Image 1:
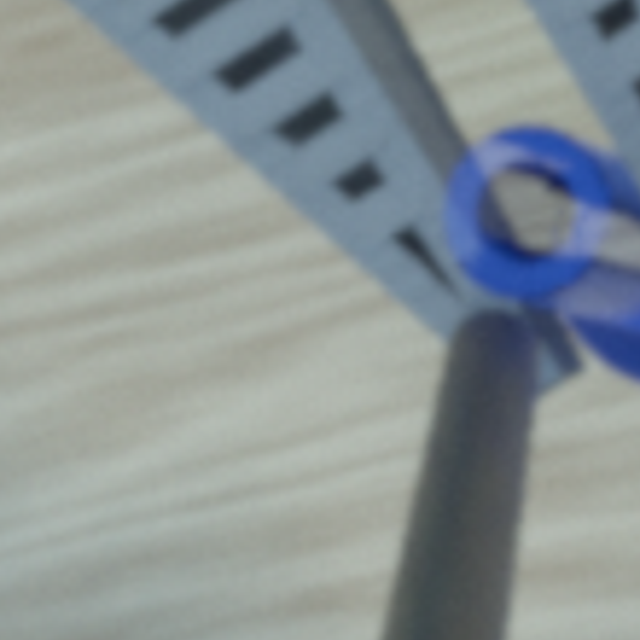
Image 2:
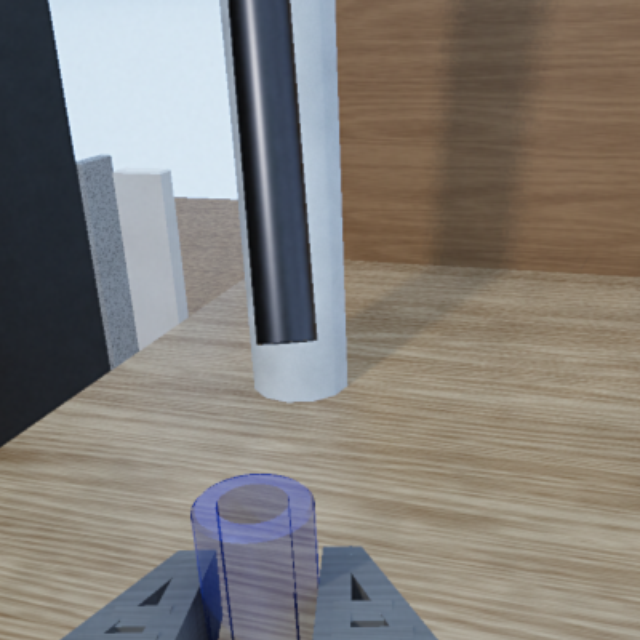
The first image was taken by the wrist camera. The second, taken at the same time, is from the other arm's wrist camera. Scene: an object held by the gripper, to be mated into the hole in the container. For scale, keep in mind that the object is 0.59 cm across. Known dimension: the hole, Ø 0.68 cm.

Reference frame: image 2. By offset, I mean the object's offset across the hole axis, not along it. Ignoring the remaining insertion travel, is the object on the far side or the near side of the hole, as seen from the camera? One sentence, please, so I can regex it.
It is on the far side.
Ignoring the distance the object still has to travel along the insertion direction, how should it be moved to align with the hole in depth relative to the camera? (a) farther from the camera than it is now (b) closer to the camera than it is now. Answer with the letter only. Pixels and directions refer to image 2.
b
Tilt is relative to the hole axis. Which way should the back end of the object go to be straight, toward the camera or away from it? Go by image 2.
Toward the camera, by 24°.
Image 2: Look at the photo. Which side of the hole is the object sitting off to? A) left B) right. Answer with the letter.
B
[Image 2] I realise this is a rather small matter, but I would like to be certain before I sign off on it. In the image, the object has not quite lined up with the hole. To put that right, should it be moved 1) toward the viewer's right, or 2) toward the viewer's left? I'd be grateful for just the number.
2
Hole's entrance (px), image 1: (525,212)
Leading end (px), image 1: (494,354)
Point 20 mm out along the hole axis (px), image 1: (422,180)
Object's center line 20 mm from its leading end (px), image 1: (476,457)
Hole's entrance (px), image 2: (252,503)
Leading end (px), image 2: (287,342)
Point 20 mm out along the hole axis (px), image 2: (231,294)
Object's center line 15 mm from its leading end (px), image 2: (274,184)
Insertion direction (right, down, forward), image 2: [0.03, 0.90, 0.44]
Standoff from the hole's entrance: 12 mm
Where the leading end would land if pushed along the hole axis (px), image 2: (294,452)
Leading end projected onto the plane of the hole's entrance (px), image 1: (551,363)
